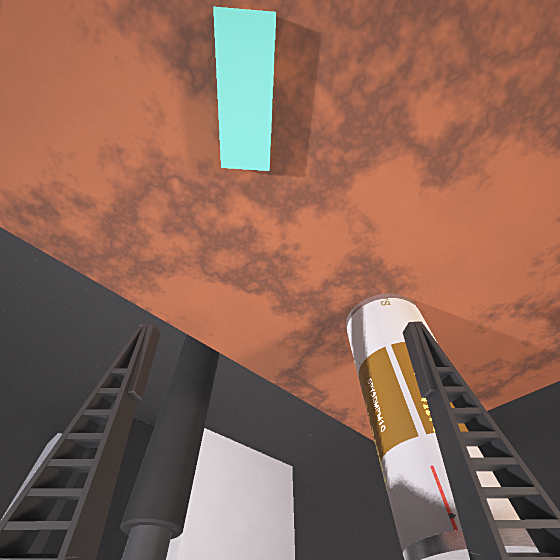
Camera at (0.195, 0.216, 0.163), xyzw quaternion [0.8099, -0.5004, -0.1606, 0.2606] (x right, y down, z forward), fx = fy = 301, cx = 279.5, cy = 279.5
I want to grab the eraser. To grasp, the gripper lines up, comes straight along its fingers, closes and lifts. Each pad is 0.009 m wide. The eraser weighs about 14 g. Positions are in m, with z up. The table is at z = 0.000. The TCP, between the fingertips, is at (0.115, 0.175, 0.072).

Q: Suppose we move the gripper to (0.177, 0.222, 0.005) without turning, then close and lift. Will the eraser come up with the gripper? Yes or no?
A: Yes

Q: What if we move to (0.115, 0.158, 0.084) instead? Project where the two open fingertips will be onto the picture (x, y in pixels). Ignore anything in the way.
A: (190, 362) and (448, 361)

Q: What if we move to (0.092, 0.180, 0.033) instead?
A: (162, 300) and (347, 299)
